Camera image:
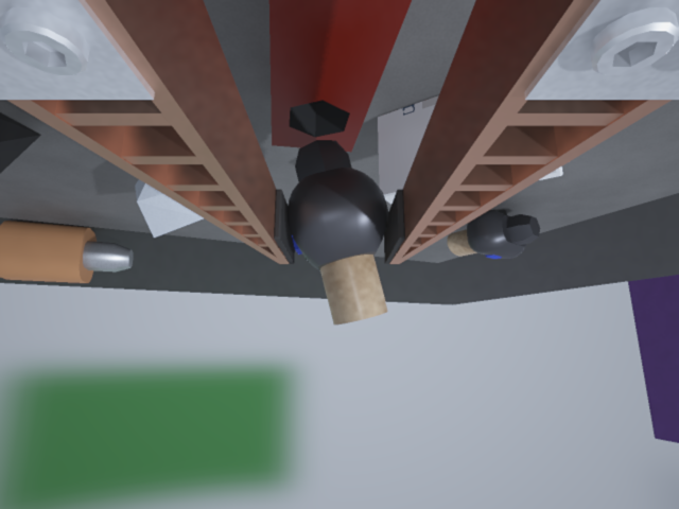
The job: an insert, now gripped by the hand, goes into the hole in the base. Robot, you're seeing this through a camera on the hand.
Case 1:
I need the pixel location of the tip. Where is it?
(317, 148)
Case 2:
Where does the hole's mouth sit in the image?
(318, 120)
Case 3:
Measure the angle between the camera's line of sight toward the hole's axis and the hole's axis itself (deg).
57.7
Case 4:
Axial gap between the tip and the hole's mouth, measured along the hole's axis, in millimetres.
7.3 mm
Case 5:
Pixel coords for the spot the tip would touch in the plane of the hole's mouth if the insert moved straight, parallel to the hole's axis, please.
(318, 129)
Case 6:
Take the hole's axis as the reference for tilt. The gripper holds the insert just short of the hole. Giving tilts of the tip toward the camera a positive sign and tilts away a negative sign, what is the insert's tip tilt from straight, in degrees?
+4.8°
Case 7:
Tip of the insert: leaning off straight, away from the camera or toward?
Toward
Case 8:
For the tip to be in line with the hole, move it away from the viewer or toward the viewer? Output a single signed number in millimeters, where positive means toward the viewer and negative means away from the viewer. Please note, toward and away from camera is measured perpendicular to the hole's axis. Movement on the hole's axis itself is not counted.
5.4
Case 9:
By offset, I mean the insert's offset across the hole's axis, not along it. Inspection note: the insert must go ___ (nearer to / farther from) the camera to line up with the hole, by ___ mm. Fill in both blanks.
Nearer to, 5.4 mm
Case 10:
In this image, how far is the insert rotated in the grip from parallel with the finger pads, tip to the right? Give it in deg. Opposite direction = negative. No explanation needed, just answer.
-14.0
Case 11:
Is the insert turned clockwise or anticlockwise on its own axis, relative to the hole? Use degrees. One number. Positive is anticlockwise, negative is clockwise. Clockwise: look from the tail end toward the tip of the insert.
9.3
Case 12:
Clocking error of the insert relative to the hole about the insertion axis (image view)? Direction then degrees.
CCW 9.3 deg
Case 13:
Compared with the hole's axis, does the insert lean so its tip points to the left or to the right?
Left
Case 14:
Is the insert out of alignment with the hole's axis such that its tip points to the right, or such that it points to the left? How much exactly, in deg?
14.3° left
